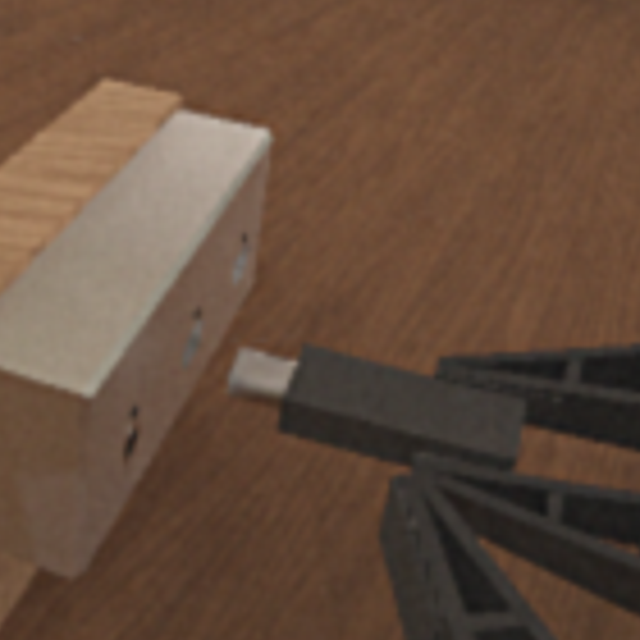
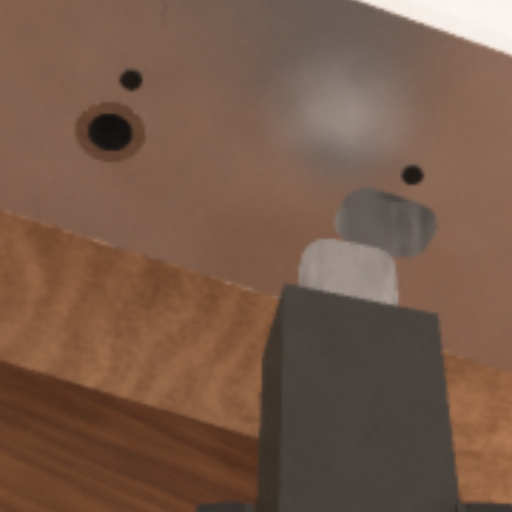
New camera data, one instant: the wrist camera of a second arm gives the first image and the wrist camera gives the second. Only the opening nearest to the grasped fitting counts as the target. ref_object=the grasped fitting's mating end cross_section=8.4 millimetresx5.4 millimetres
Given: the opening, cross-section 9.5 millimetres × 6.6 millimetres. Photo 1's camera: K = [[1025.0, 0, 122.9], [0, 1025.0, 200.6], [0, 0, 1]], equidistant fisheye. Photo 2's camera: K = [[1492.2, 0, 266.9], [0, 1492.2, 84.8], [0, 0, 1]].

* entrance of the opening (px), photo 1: (192,343)
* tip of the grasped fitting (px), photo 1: (235,371)
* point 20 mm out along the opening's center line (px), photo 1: (307,375)
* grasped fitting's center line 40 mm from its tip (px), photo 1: (474,435)
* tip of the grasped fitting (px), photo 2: (346,266)
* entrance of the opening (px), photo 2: (385,223)
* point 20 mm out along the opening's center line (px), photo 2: (397,365)
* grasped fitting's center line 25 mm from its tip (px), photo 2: (354,471)
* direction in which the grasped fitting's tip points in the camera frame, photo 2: [0.02, -0.51, 0.86]
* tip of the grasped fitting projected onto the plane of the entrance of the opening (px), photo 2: (344,208)
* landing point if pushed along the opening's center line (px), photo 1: (184,357)
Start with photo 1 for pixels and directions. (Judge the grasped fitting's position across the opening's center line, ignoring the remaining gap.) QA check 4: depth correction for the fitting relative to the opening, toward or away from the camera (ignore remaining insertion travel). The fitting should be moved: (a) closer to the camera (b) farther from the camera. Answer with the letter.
b
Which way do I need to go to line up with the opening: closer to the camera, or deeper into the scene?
Deeper into the scene.
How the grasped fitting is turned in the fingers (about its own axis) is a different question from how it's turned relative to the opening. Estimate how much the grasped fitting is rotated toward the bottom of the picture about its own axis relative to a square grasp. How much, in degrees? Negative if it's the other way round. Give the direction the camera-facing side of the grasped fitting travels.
-13
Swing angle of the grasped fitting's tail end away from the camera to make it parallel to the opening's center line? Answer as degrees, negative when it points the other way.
0
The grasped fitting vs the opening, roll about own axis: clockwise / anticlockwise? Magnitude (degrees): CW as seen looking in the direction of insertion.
anticlockwise, 8°
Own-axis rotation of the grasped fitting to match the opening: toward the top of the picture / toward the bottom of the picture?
up
